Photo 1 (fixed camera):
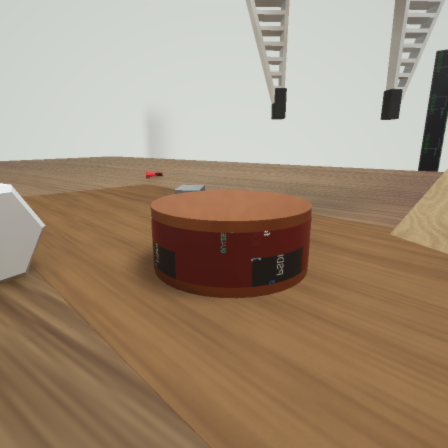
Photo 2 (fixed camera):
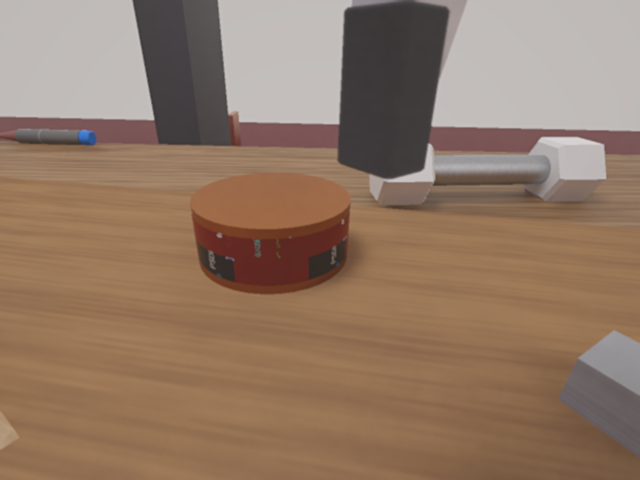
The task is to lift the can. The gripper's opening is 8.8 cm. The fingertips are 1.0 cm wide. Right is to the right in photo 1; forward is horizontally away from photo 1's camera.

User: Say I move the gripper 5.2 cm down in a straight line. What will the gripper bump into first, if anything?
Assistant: Nothing
